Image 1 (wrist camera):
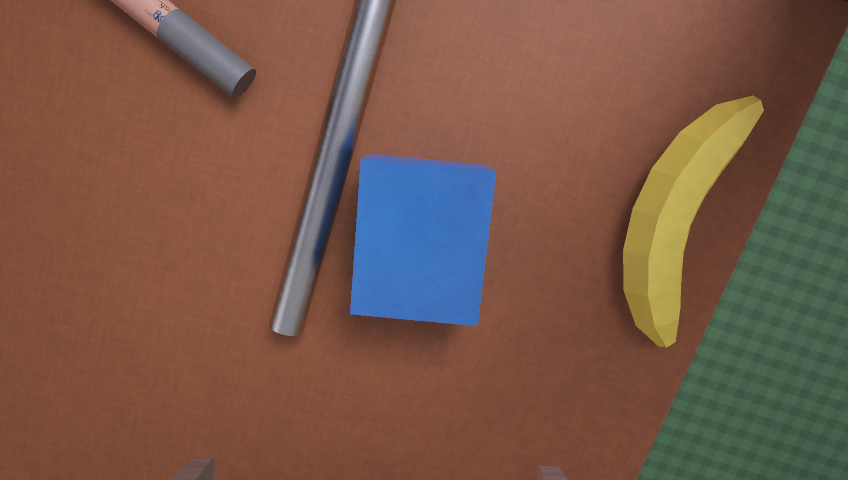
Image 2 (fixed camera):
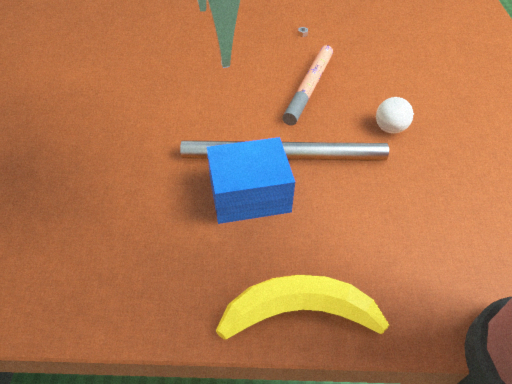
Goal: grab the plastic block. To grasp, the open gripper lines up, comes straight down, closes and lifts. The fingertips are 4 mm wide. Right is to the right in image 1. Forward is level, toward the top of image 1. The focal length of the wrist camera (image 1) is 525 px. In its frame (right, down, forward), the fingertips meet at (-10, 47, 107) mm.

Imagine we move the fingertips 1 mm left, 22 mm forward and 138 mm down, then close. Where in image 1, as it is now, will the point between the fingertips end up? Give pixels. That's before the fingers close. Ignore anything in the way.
(404, 234)

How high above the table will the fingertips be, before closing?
20 mm

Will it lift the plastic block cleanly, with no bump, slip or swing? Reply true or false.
false
